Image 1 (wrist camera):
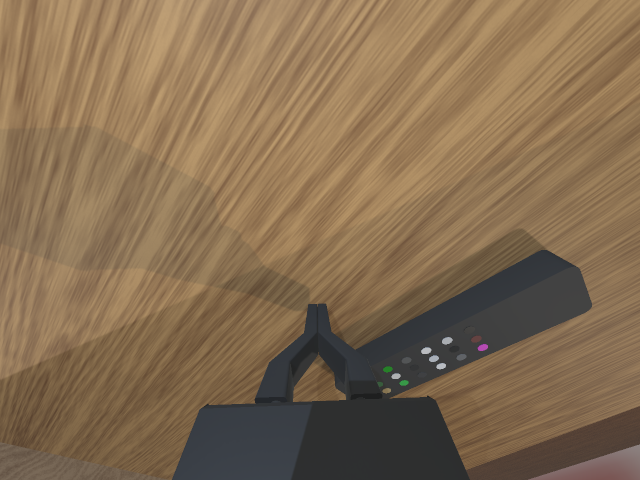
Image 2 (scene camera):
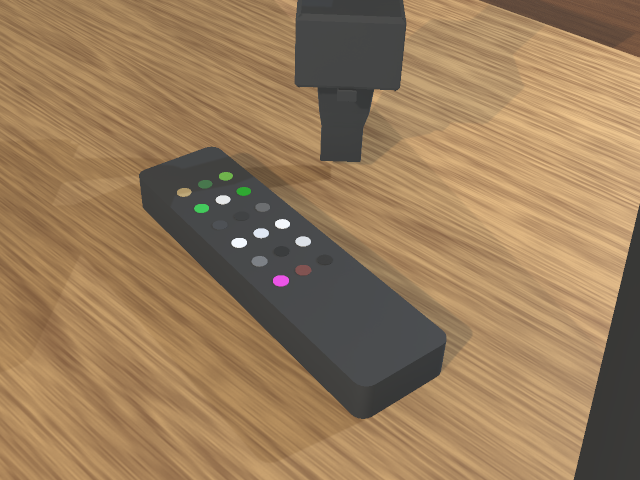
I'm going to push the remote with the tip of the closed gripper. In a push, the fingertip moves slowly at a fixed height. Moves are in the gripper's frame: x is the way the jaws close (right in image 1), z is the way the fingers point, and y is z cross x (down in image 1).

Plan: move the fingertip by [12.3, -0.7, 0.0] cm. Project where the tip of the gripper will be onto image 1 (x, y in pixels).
[498, 302]

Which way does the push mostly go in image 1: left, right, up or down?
right

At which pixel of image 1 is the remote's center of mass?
[442, 340]

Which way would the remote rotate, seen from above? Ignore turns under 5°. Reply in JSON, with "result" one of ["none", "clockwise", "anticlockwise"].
{"result": "clockwise"}

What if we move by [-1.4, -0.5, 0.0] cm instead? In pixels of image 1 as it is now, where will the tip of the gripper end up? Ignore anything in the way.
[296, 310]

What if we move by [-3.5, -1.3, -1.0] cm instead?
[260, 315]
